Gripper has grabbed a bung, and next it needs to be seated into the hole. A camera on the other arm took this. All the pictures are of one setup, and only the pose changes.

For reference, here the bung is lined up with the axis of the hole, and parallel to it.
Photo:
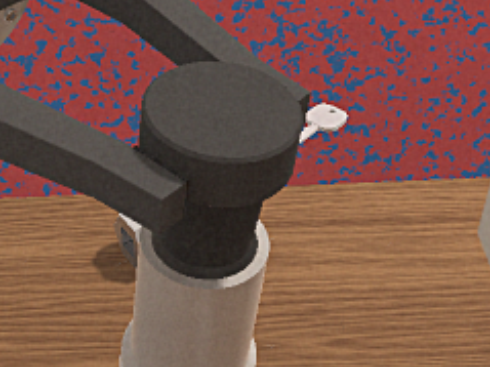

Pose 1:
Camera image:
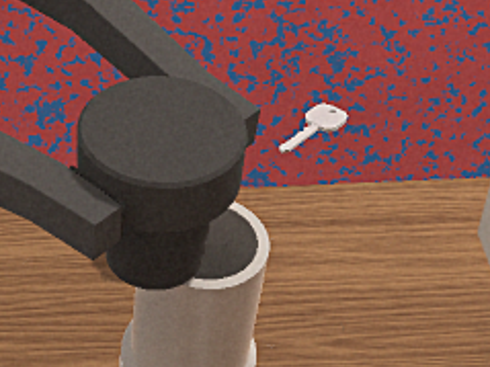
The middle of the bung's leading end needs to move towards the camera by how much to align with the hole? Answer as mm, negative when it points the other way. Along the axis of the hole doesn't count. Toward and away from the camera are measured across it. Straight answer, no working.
-11.2

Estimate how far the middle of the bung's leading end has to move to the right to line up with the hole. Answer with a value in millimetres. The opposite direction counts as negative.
13.7

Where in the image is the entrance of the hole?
(204, 239)

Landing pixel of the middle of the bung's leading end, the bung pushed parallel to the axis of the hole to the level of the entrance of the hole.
(153, 261)

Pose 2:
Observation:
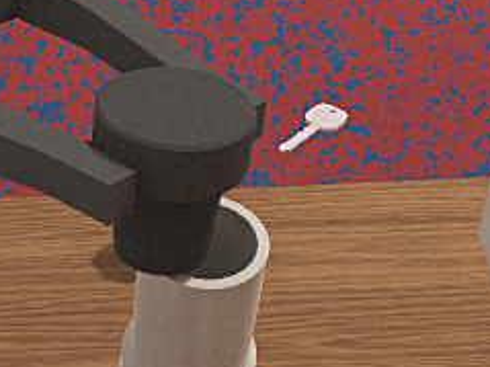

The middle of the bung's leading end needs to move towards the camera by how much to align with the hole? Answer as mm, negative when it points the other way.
-6.2

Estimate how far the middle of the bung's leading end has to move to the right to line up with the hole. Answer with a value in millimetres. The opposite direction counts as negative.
12.1

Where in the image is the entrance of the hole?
(204, 239)

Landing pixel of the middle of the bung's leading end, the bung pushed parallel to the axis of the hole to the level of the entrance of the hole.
(161, 249)

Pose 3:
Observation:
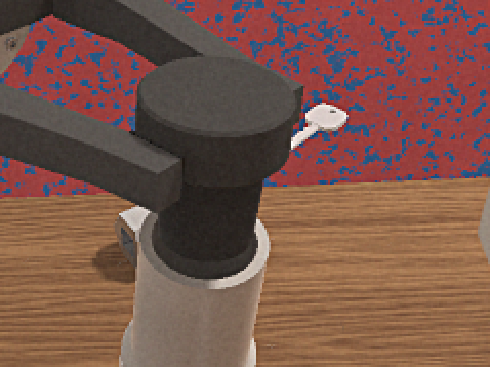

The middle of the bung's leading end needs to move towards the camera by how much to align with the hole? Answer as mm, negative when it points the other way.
0.1

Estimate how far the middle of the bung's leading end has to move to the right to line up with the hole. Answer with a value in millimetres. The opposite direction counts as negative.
-0.1

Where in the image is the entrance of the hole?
(204, 239)

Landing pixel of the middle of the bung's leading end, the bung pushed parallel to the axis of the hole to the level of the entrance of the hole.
(205, 238)

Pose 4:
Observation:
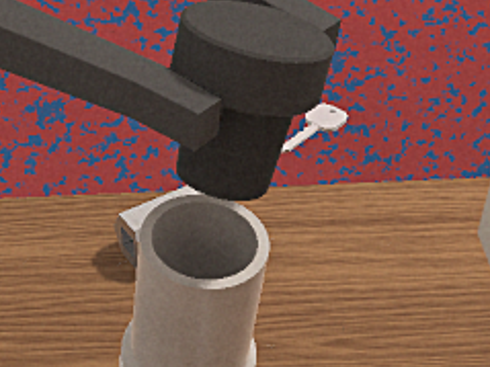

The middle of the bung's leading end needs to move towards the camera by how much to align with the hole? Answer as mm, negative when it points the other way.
9.6

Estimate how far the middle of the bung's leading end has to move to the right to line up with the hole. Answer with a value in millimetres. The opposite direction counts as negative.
-2.5

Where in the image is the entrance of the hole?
(204, 239)

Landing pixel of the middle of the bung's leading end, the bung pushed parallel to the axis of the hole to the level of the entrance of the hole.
(216, 217)

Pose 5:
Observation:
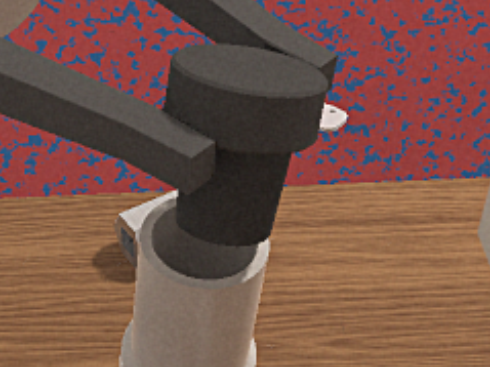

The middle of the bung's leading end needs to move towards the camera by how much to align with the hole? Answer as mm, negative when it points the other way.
-3.4

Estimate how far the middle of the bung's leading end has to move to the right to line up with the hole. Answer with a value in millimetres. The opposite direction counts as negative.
-4.6

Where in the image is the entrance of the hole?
(204, 239)

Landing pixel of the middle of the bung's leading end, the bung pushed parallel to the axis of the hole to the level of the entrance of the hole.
(219, 249)

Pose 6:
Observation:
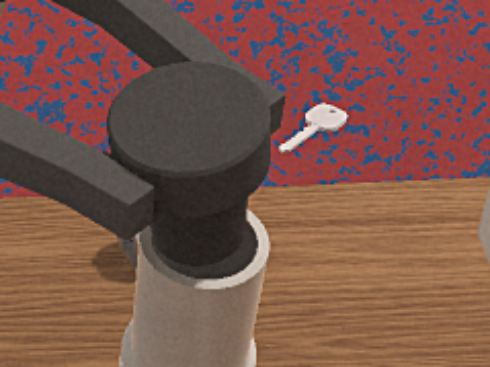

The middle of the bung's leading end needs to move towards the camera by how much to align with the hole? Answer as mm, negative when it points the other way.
1.5

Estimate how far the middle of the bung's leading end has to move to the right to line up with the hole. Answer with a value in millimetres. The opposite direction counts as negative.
2.1

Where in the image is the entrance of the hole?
(204, 239)

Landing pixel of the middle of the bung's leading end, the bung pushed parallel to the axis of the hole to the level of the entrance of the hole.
(198, 234)

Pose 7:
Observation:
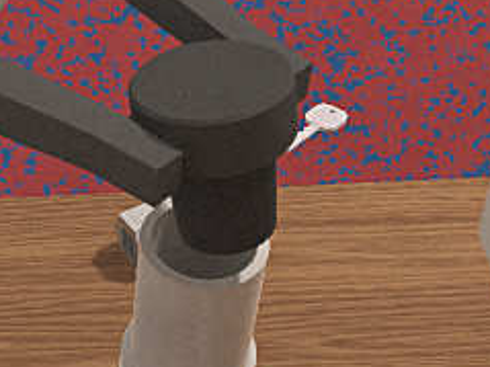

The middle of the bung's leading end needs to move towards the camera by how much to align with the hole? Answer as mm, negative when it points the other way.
-7.0

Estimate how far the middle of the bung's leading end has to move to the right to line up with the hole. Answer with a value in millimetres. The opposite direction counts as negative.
-5.6

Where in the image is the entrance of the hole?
(204, 239)

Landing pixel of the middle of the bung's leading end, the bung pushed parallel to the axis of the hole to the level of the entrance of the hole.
(221, 259)
